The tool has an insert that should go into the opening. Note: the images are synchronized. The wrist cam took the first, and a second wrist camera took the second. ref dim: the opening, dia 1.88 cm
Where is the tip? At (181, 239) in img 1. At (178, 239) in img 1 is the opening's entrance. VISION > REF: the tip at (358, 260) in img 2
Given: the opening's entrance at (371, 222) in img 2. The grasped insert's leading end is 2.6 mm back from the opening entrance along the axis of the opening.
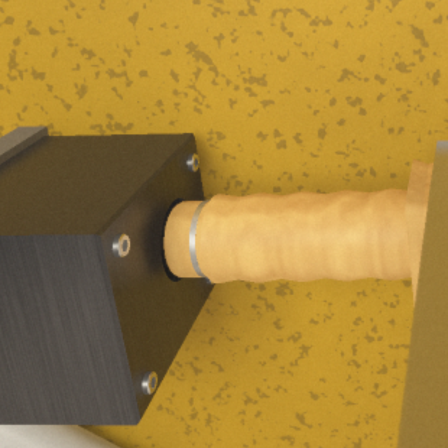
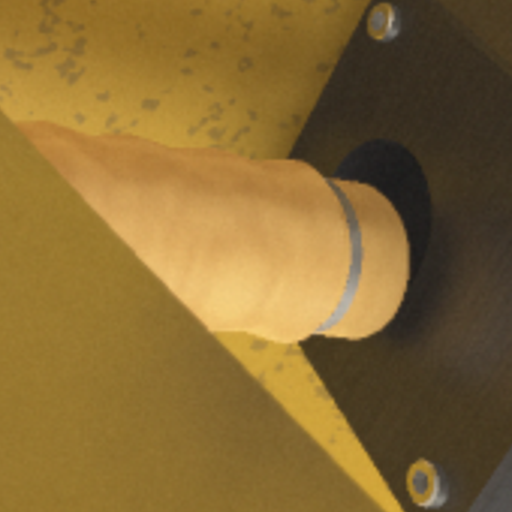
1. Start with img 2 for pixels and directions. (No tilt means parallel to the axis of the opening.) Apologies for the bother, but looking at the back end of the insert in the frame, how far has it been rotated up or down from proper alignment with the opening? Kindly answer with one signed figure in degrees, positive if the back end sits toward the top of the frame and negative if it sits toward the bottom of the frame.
-3.7°

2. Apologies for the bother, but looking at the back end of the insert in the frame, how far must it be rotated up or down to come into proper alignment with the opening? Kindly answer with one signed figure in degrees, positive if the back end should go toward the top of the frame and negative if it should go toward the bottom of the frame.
+3.7°

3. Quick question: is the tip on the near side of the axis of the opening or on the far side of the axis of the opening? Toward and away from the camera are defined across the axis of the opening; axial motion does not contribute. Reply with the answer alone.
near side

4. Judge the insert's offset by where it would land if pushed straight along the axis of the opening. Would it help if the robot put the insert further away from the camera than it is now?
Yes

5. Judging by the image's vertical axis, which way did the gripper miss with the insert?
Down

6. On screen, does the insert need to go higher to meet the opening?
Yes

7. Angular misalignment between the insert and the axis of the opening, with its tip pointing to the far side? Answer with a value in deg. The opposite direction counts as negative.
1.3

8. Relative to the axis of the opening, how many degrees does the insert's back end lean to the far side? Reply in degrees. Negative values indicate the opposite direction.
-1.3
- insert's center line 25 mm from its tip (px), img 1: (291, 236)
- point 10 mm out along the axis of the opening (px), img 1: (221, 239)
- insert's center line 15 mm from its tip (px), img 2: (231, 242)
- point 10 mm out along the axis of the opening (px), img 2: (289, 204)
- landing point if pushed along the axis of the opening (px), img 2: (379, 265)
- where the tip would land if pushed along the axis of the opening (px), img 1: (169, 239)
